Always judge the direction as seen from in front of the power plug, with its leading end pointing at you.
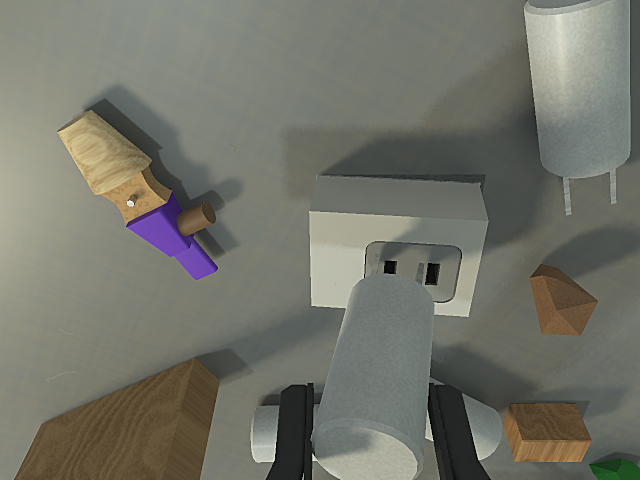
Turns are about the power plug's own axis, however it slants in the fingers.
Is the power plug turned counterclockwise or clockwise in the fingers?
Counterclockwise
